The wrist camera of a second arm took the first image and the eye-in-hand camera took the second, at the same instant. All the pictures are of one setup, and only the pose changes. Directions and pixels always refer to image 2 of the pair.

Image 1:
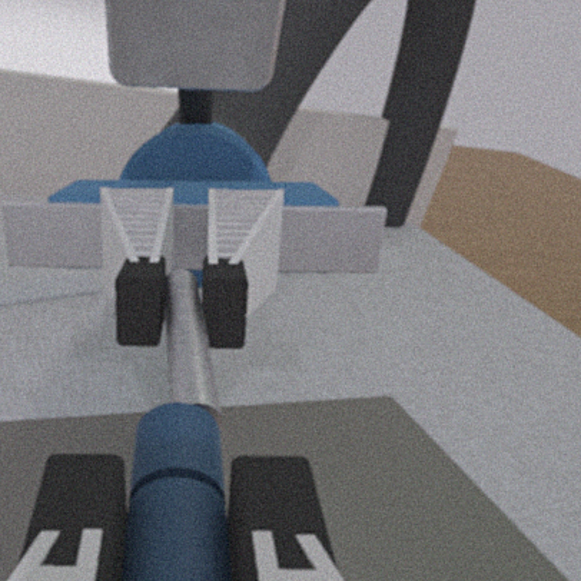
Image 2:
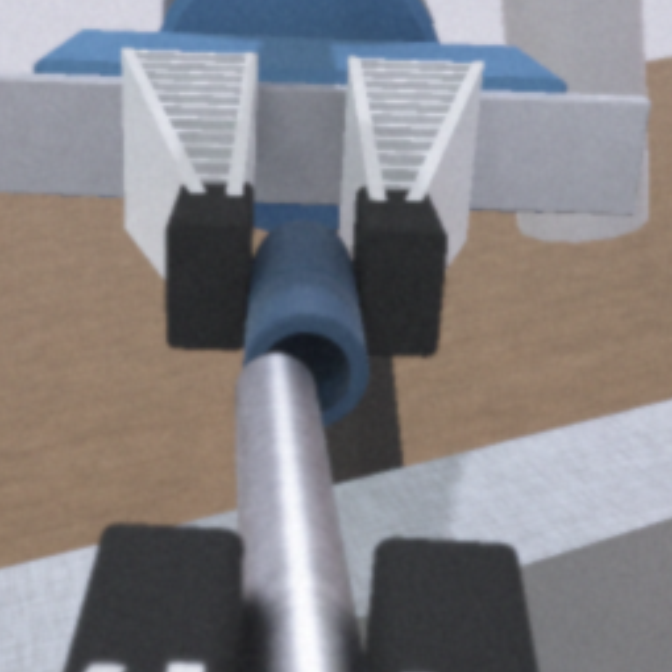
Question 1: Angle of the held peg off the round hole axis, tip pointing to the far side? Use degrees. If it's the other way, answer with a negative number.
-0.2

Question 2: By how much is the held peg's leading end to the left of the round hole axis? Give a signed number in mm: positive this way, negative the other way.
3.0

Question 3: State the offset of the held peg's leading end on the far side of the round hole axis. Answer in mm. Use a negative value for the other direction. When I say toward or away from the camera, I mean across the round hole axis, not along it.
0.4

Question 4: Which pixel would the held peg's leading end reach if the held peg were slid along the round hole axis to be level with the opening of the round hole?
x=275, y=377

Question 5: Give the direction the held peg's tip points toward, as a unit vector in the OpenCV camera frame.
[-0.06, -0.39, 0.92]

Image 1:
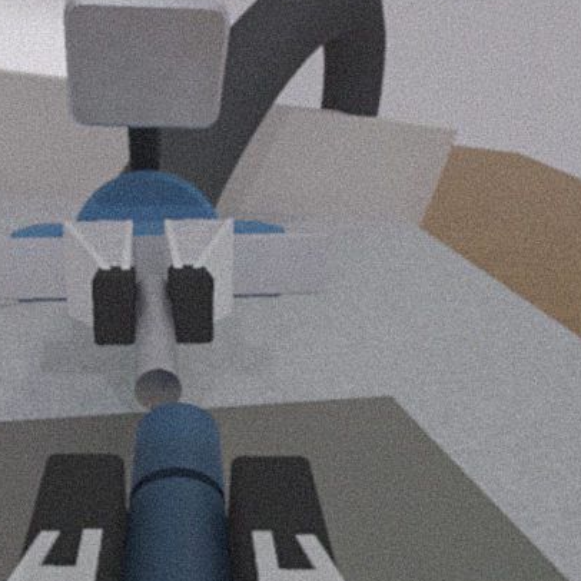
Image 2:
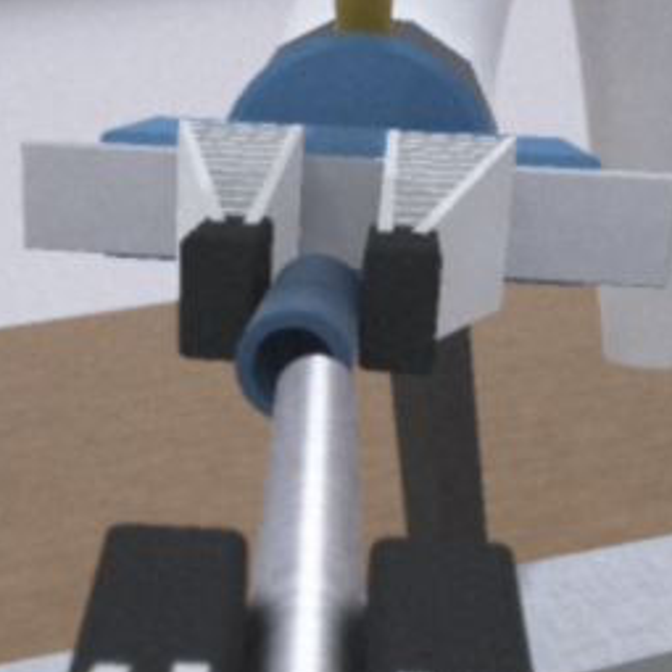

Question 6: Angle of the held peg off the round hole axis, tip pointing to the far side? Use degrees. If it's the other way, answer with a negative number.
-5.8

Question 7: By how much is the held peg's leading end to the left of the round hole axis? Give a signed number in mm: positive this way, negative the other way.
-3.1

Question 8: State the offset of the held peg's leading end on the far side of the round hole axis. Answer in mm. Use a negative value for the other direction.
-1.4

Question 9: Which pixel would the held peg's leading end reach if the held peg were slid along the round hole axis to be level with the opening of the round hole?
x=323, y=364

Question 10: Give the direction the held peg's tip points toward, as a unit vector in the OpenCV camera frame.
[0.03, -0.39, 0.92]
